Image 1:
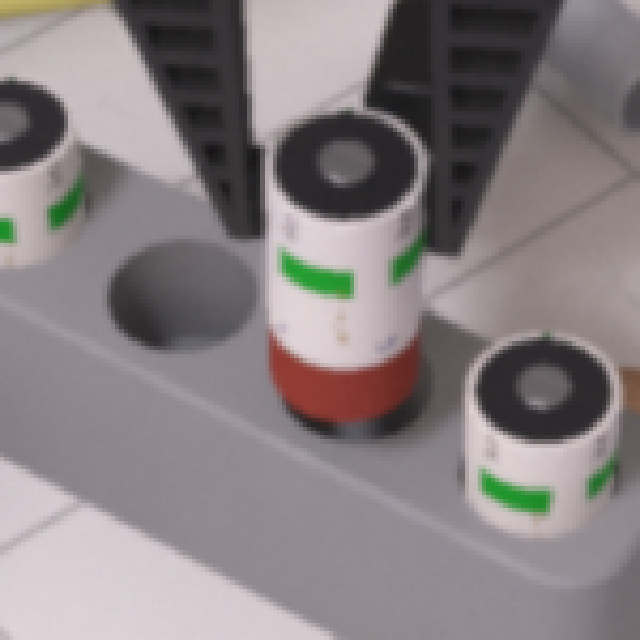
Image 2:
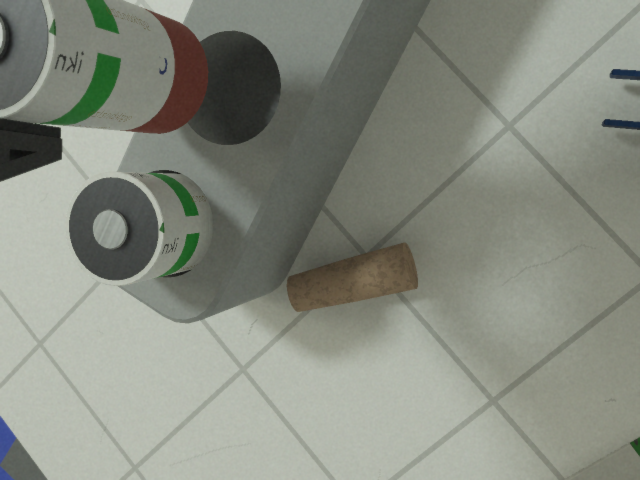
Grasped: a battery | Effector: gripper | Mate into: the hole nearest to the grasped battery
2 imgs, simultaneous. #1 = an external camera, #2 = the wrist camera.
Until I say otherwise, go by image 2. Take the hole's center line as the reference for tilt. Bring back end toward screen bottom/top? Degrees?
Toward screen top, 2°

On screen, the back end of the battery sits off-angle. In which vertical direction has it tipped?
Down

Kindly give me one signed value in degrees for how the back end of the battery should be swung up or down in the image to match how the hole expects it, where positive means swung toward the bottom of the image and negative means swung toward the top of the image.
-2°

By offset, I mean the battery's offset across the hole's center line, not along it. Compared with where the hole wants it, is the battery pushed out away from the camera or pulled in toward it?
Pushed out
